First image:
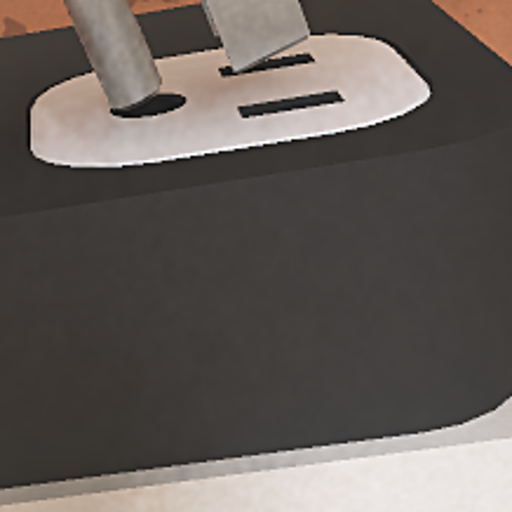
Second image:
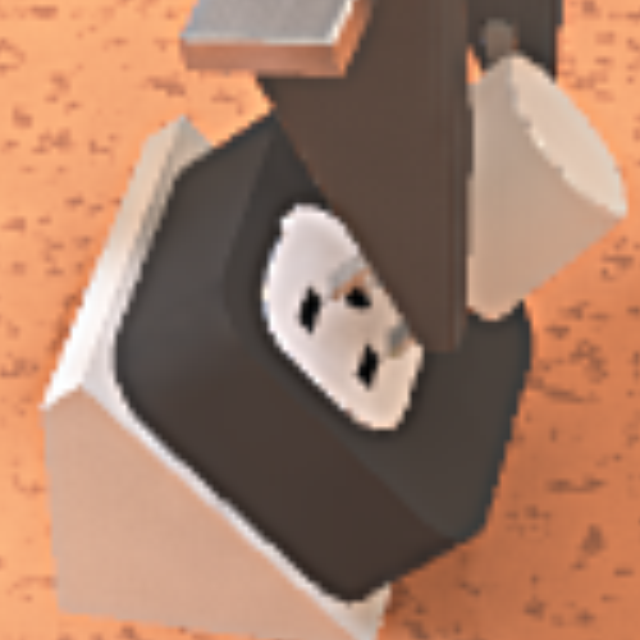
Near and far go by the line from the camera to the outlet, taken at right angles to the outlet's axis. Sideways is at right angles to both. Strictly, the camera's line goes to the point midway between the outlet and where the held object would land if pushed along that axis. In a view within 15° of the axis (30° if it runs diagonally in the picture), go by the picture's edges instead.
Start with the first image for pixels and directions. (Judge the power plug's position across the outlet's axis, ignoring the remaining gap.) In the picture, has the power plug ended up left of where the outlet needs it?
Yes

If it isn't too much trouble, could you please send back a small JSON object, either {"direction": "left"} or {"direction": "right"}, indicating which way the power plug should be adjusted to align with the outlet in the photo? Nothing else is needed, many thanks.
{"direction": "right"}

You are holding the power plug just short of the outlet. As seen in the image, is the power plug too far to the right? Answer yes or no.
No

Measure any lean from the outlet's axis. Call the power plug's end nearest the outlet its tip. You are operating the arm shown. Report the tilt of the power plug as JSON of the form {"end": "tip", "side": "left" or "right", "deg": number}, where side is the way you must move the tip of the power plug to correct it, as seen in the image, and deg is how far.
{"end": "tip", "side": "left", "deg": 18}

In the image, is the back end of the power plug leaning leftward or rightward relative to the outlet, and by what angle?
Leftward, 18°
